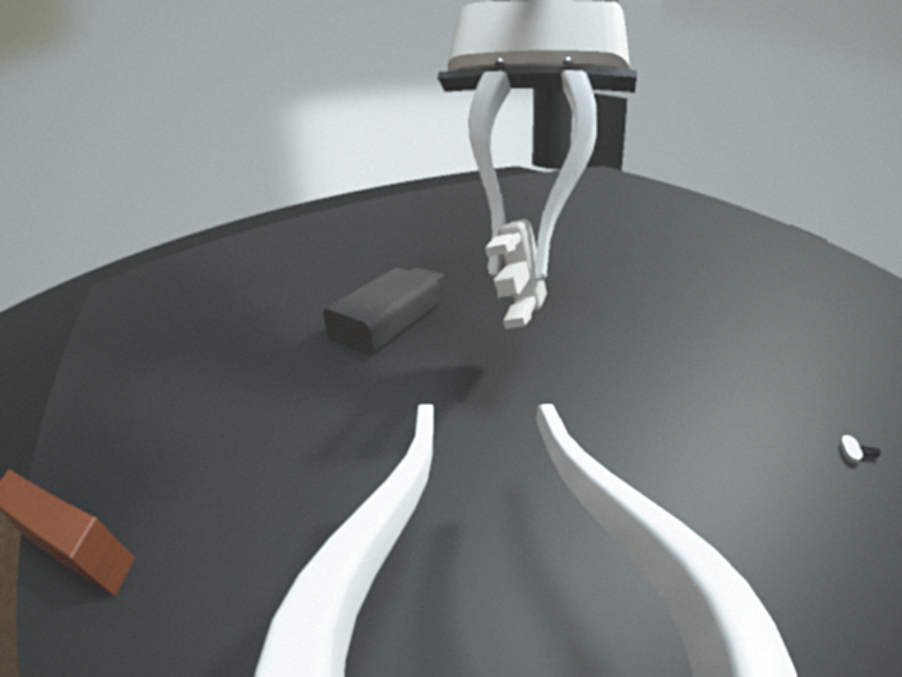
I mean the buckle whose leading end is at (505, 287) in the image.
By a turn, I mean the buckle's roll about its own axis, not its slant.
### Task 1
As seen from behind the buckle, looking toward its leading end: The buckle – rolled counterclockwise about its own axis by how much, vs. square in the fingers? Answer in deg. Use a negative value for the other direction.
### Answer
-15
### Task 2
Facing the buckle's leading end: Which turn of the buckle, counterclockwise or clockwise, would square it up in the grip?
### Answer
Clockwise
